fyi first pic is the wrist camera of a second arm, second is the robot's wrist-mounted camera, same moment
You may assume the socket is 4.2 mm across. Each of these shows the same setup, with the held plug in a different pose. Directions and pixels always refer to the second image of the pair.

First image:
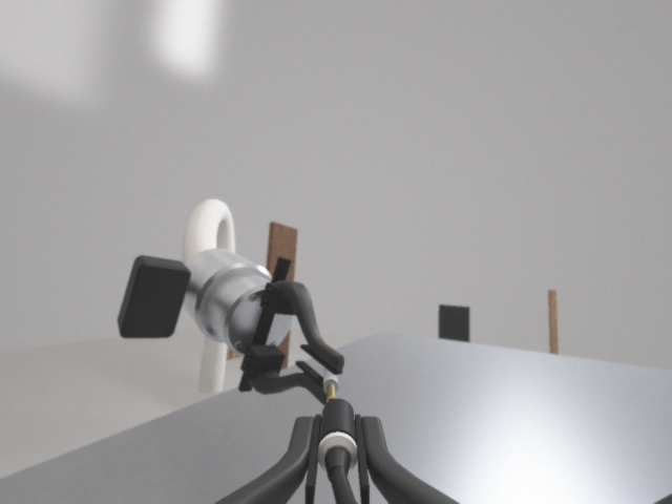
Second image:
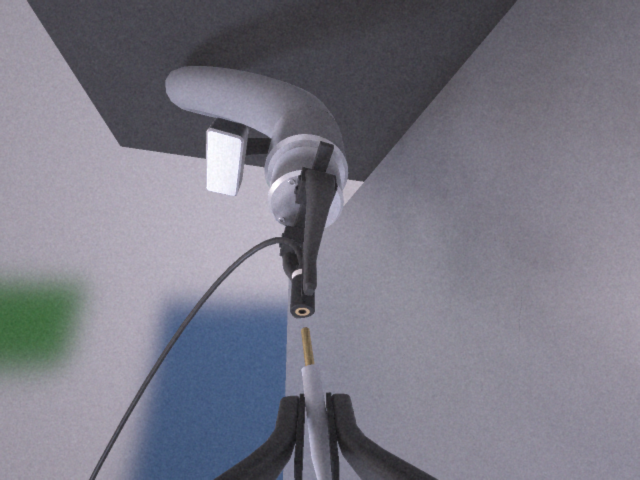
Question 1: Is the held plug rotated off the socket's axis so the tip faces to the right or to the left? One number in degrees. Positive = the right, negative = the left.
-8
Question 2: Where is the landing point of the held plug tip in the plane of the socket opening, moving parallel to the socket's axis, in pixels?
[305, 308]
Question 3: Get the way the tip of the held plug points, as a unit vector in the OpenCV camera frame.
[-0.17, -0.67, 0.72]
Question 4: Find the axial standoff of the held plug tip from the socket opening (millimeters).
10 mm

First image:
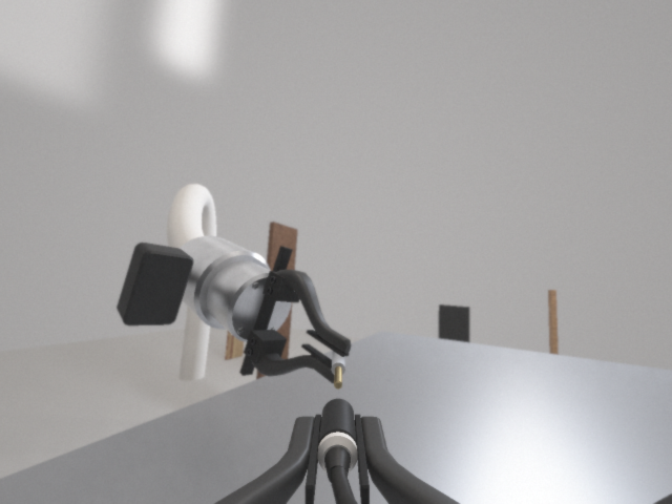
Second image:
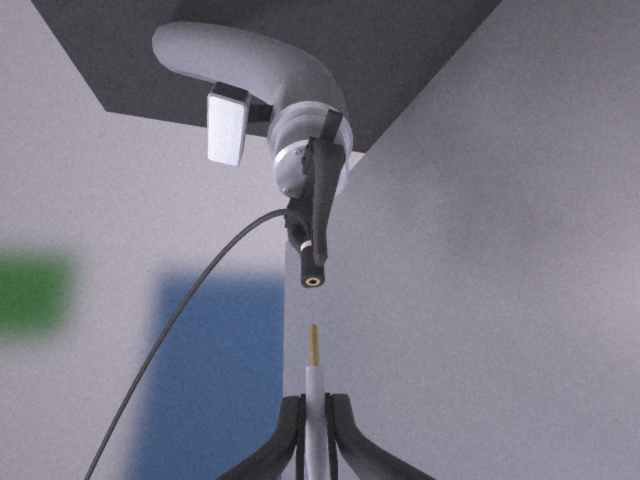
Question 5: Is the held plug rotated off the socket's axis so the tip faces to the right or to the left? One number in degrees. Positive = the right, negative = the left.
0
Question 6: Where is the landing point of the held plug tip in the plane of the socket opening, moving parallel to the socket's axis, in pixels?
[312, 281]
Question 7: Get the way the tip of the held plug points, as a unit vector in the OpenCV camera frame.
[-0.04, -0.75, 0.66]
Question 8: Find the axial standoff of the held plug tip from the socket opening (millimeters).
23 mm

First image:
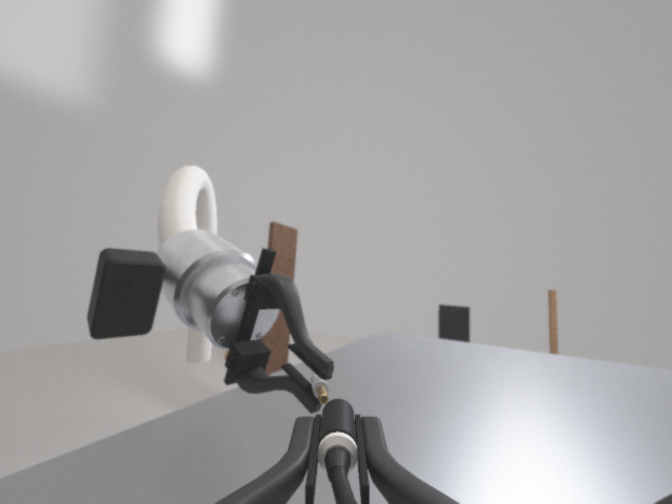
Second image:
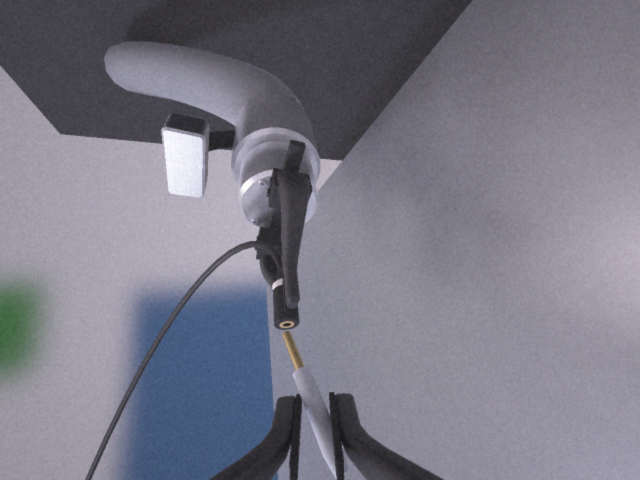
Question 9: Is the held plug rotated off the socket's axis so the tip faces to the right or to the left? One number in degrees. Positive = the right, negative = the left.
-17
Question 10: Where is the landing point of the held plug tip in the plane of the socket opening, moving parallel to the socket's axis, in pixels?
[285, 319]
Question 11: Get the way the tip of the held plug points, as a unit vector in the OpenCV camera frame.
[-0.43, -0.64, 0.63]
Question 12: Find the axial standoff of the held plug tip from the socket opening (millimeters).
7 mm

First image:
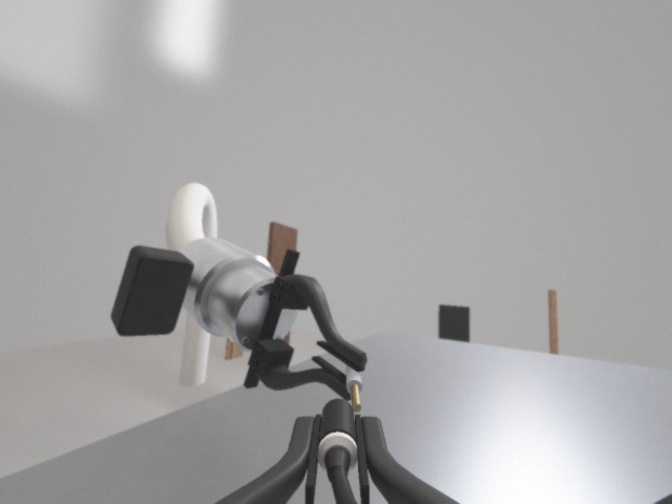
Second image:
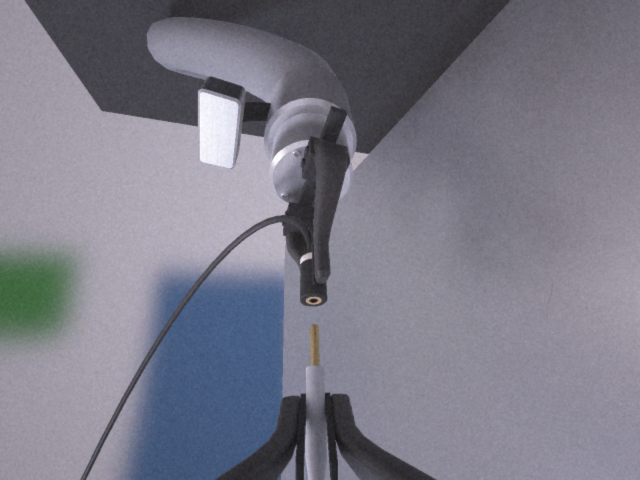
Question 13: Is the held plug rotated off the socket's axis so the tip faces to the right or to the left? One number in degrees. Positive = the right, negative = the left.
1
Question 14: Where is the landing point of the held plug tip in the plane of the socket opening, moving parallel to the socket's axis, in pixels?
[314, 308]
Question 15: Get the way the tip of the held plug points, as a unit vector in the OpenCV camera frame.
[-0.03, -0.75, 0.66]
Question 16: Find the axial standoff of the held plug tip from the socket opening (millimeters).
8 mm

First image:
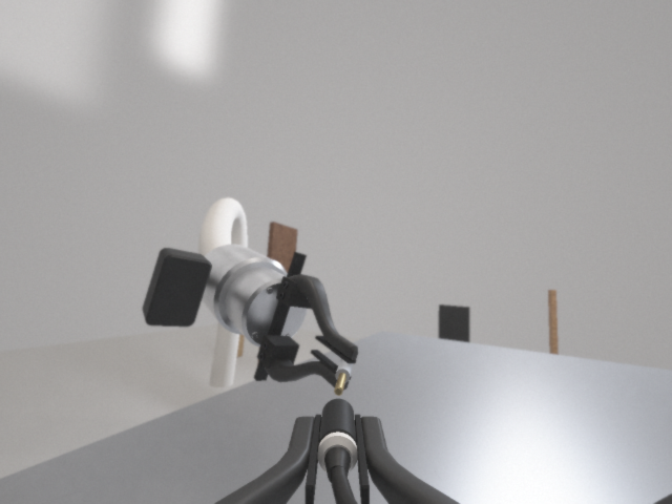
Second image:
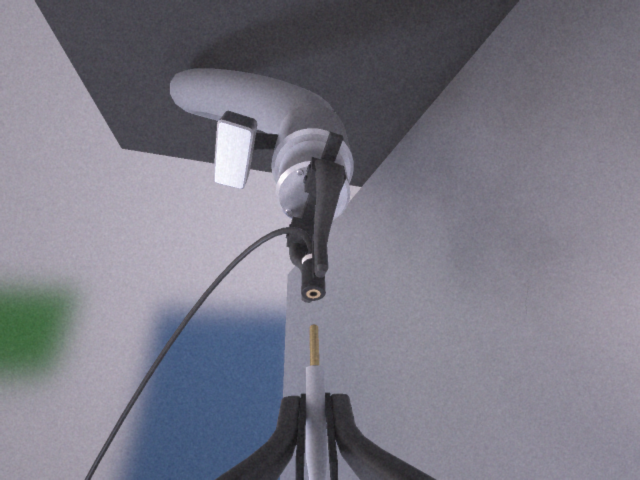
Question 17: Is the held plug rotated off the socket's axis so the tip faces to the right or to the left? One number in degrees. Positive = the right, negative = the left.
-1
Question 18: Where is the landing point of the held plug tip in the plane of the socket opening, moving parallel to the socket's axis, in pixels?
[313, 294]
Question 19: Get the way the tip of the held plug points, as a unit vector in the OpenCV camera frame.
[-0.04, -0.75, 0.66]
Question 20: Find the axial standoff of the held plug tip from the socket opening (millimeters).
17 mm
